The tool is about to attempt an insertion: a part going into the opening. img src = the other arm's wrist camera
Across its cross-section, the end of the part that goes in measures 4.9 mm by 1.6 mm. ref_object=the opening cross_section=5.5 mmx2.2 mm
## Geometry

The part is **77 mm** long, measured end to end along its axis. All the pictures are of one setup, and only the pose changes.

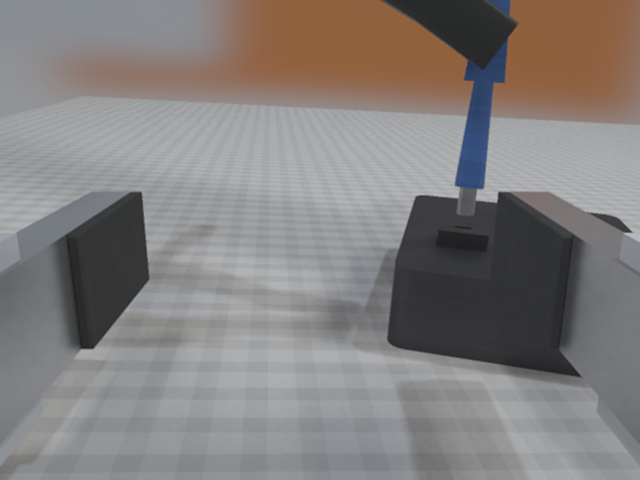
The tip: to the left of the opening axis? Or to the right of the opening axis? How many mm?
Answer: 0 mm
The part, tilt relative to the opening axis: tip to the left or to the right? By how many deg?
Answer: 0.0°
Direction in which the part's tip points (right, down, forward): [-0.06, 0.95, 0.31]

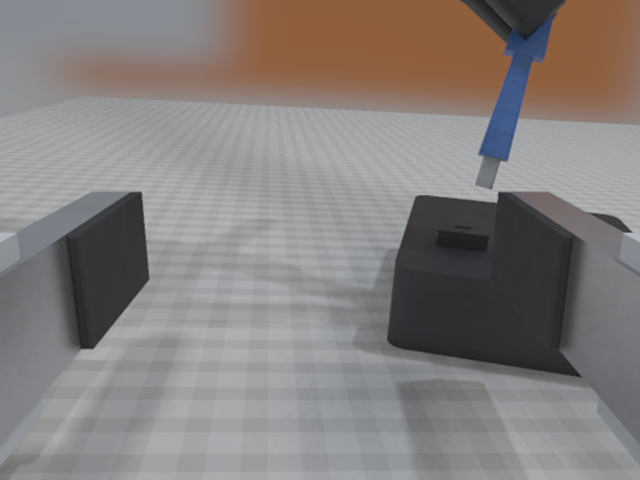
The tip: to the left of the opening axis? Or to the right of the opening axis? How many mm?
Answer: Right, 4 mm
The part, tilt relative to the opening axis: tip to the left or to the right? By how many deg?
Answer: Left, 8.4°
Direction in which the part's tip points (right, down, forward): [-0.26, 0.96, 0.11]

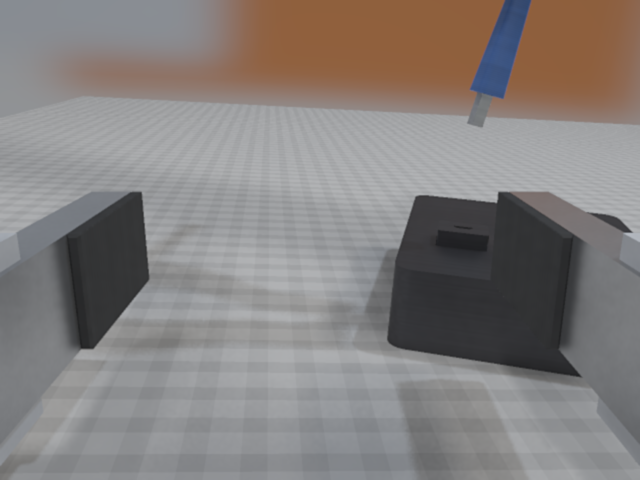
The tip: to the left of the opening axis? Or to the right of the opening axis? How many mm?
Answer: 0 mm
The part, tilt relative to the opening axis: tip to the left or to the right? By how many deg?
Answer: Left, 10.8°
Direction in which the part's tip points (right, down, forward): [-0.26, 0.93, 0.27]

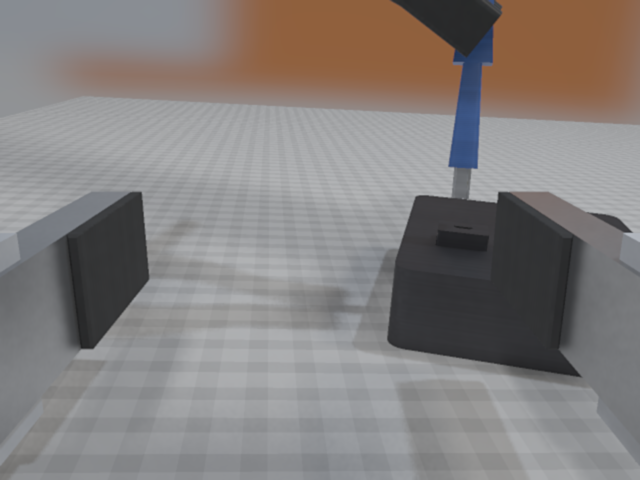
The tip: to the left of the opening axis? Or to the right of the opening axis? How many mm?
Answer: Left, 2 mm
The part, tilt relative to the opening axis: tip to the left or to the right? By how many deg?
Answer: Right, 2.4°
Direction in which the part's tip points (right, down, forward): [-0.06, 0.99, 0.15]
